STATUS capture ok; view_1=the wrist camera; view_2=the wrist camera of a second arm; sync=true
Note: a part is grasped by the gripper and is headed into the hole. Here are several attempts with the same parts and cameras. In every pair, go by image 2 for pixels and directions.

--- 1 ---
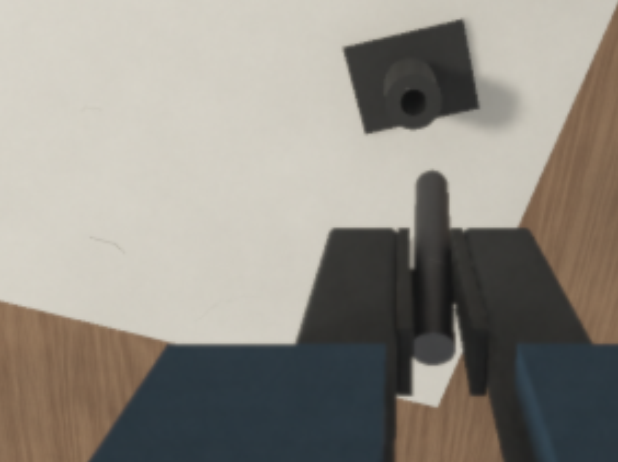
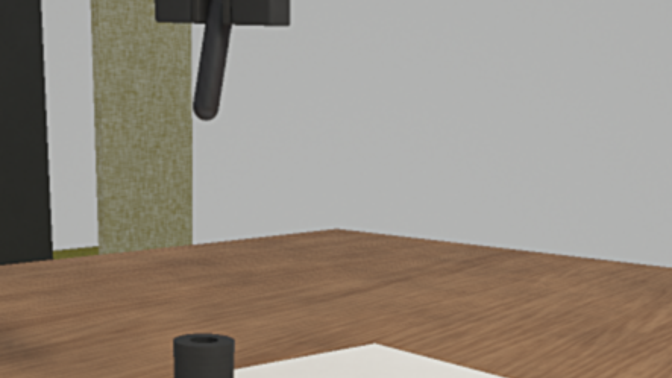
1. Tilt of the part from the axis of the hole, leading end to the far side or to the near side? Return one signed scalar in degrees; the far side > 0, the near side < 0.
-6
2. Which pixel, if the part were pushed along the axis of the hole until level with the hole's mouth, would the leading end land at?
[203, 338]
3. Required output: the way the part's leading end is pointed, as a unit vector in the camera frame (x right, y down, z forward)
[-0.18, 0.97, 0.15]

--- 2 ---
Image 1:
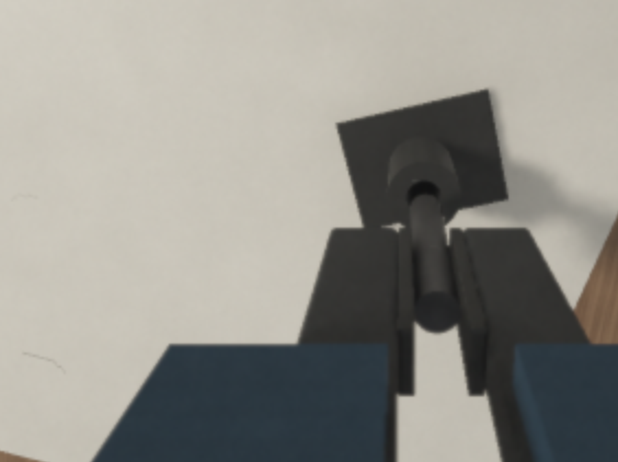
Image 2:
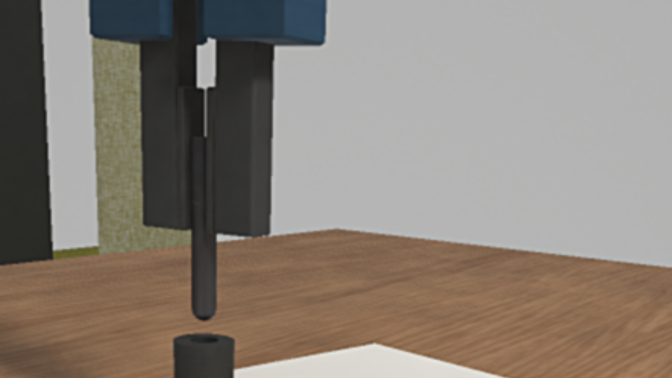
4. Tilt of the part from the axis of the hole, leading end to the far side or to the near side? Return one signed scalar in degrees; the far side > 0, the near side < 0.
0
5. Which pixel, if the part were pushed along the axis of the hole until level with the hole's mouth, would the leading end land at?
[204, 339]
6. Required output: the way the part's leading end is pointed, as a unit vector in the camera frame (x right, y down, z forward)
[-0.05, 0.96, 0.28]

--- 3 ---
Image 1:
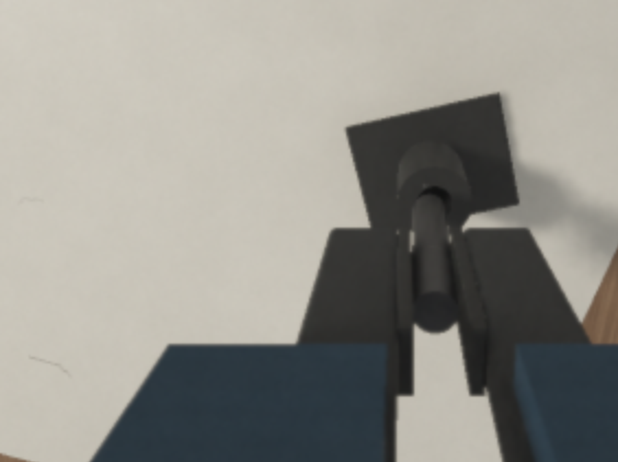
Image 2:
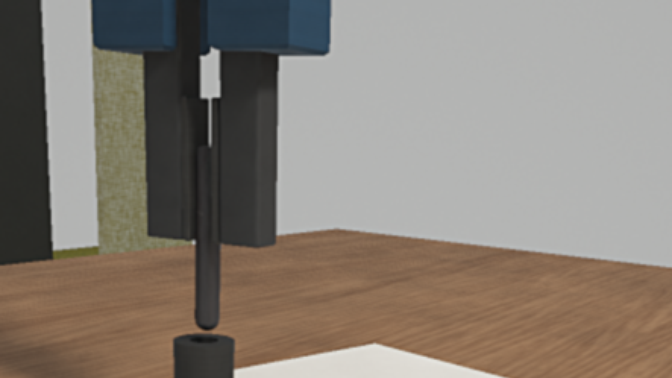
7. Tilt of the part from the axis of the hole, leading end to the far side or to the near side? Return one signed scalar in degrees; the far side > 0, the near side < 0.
0
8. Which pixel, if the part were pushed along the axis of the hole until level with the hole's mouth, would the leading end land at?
[207, 340]
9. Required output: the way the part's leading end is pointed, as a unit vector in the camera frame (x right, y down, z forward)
[-0.06, 0.96, 0.29]

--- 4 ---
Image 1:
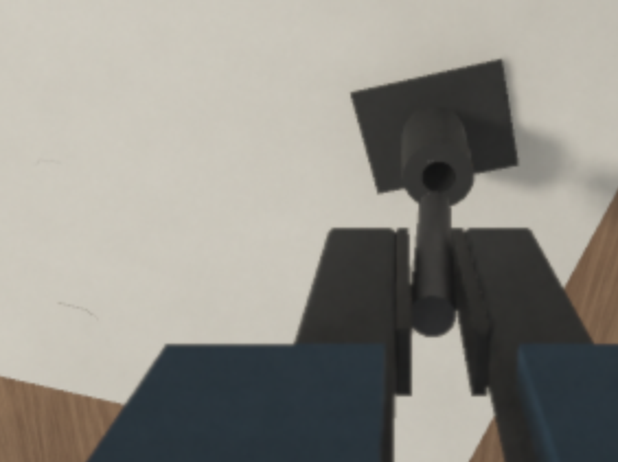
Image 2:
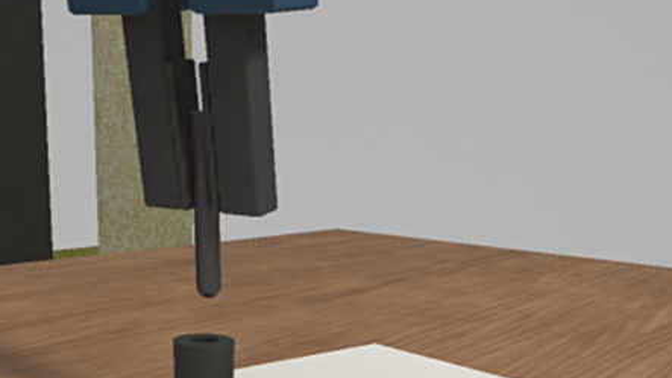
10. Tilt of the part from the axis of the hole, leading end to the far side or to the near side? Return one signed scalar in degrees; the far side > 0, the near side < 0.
+8
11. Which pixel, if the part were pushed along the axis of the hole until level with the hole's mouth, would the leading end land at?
[209, 340]
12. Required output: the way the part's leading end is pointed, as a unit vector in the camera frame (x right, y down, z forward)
[-0.04, 0.91, 0.42]
